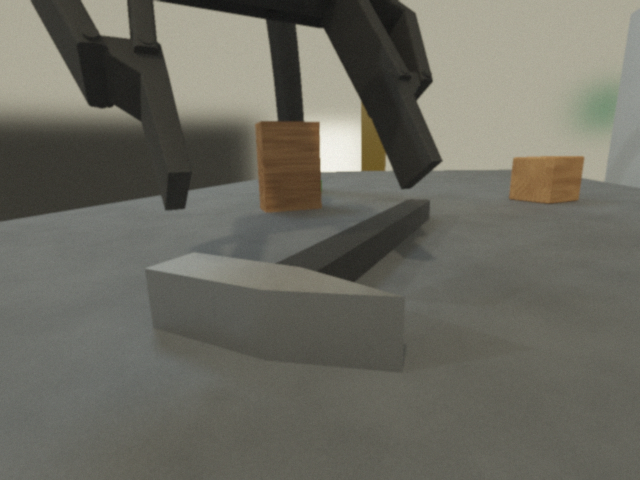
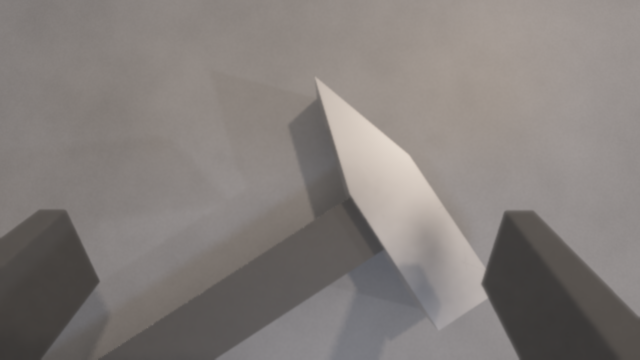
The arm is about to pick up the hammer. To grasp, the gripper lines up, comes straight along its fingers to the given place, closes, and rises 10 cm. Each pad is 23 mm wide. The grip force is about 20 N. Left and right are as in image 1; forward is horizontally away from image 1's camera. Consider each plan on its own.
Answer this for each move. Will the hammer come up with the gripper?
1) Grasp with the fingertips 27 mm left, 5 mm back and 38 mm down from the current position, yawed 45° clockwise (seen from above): Yes.
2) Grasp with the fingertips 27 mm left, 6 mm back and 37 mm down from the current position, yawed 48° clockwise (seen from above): Yes.
